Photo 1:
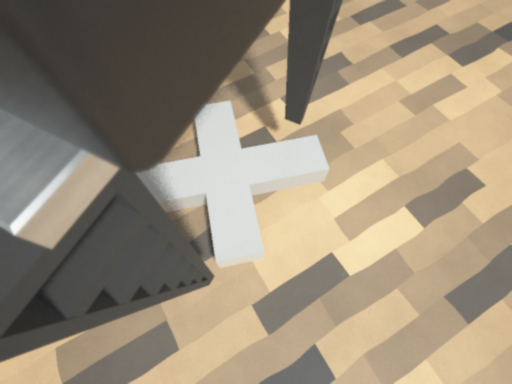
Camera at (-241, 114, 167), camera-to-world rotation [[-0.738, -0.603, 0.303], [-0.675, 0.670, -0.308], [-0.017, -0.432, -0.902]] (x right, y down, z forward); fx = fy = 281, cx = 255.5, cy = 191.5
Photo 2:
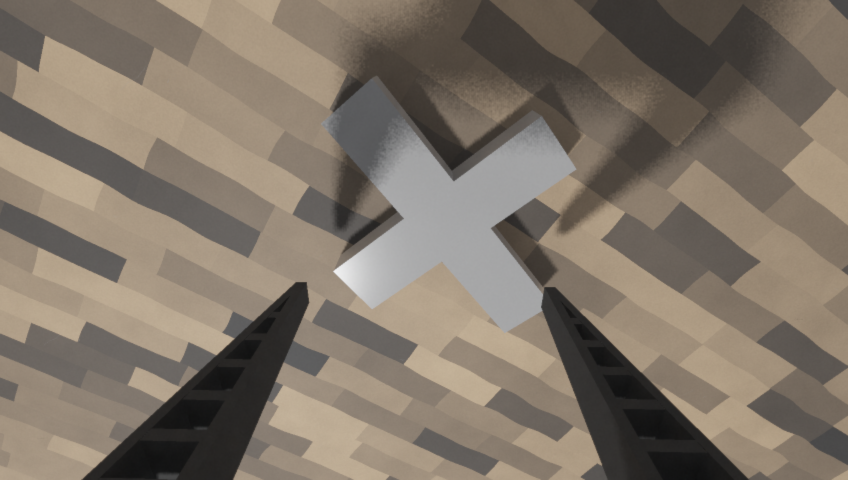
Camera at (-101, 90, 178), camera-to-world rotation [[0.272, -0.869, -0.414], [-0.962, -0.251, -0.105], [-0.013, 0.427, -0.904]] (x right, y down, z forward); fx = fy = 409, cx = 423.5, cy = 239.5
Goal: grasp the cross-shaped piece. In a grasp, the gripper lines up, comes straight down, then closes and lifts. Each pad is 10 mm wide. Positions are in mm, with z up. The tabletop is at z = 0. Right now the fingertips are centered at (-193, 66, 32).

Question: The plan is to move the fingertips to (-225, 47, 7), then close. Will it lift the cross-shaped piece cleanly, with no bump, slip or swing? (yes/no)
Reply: no

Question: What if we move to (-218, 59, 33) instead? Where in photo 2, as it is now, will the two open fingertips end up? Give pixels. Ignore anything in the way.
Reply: (313, 342) and (534, 346)

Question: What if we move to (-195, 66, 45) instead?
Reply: (297, 314) and (547, 319)
